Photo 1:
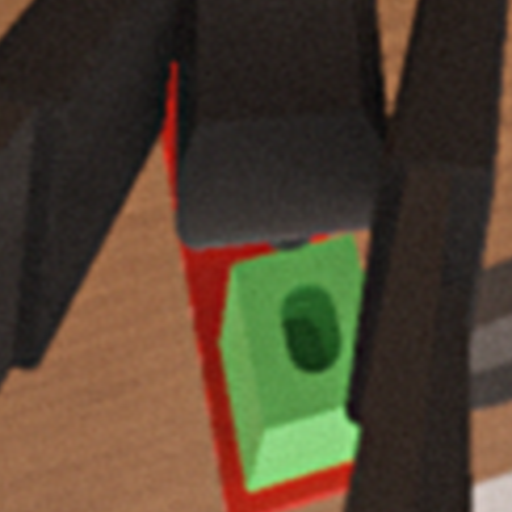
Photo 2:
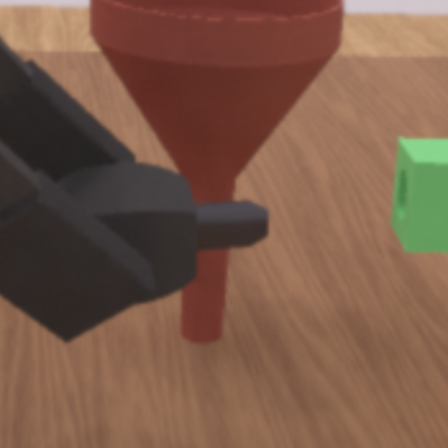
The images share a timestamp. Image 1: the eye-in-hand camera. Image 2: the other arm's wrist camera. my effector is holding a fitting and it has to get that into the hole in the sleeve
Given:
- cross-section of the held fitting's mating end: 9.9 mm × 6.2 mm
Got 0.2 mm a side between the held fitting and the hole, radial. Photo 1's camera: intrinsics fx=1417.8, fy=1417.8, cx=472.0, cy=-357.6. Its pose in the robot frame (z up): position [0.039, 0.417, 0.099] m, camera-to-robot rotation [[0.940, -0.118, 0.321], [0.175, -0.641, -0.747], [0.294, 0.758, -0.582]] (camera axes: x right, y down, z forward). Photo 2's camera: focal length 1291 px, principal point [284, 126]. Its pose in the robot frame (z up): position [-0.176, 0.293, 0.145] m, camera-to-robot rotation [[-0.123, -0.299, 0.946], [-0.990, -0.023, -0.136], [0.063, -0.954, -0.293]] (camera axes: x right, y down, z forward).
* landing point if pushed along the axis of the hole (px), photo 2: [403, 224]
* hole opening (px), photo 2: [402, 194]
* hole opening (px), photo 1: [311, 327]
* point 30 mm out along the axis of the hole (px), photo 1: [336, 247]
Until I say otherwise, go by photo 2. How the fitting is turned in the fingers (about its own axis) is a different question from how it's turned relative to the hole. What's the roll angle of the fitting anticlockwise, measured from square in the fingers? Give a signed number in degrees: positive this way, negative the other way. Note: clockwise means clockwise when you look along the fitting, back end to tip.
15
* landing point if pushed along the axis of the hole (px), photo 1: [271, 293]
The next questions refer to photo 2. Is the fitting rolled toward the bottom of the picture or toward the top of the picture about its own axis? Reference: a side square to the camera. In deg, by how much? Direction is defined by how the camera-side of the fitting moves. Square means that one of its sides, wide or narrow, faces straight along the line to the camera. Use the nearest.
32° down
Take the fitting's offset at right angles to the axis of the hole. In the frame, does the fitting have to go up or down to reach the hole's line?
It has to go up in the frame.
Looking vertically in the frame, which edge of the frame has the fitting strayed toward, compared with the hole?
The bottom edge
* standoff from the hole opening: 27.8 mm
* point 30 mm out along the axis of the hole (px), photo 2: [255, 192]
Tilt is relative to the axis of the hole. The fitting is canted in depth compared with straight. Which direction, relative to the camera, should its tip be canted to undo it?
Toward the camera
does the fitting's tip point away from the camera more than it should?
yes
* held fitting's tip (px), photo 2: [266, 222]
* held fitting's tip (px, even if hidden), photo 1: [289, 216]
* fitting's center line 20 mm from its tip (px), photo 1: [284, 140]
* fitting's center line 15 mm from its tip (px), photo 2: [191, 227]
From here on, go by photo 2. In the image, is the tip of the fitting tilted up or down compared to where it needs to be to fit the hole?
up
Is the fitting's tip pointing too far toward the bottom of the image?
No
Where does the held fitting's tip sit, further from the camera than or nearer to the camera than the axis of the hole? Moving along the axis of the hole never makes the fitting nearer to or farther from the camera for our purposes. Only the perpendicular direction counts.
nearer
